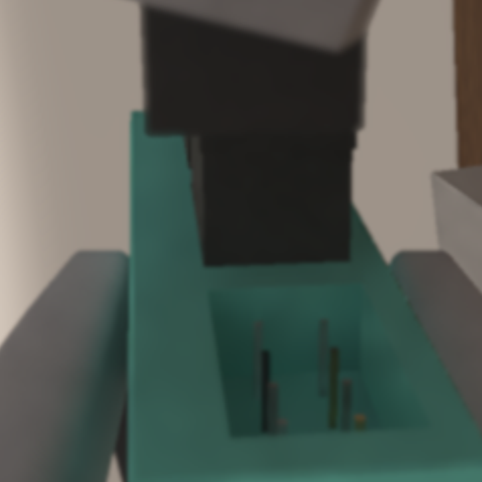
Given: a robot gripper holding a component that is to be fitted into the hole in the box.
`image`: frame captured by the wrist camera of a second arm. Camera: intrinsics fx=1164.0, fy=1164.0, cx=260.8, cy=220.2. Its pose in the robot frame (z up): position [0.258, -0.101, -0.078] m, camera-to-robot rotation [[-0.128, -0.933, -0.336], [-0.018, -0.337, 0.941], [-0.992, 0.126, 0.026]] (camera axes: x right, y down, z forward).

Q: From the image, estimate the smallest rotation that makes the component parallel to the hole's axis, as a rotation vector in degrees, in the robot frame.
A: [0, 0, 0]
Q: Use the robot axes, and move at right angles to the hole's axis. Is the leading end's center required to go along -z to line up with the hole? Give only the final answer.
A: Yes
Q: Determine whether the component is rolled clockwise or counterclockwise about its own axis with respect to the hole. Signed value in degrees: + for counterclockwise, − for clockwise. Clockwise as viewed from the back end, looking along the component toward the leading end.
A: 0
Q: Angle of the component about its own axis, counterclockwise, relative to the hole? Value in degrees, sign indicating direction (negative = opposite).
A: 0
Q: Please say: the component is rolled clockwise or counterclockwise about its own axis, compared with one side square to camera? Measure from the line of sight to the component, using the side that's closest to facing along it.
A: Counterclockwise
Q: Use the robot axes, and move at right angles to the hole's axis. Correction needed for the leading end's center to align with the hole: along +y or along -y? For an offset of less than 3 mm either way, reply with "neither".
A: neither
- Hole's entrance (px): (305, 350)
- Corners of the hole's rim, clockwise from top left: (206, 290), (362, 283), (431, 427), (229, 438)
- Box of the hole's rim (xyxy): [206, 283, 431, 438]
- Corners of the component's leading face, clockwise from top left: (141, 55), (306, 51), (364, 131), (145, 138)
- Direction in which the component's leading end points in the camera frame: [0.00, 0.94, 0.33]
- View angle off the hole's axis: 64°
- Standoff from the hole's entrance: 22.2 mm
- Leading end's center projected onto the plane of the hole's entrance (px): (240, 350)
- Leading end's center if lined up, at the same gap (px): (308, 88)
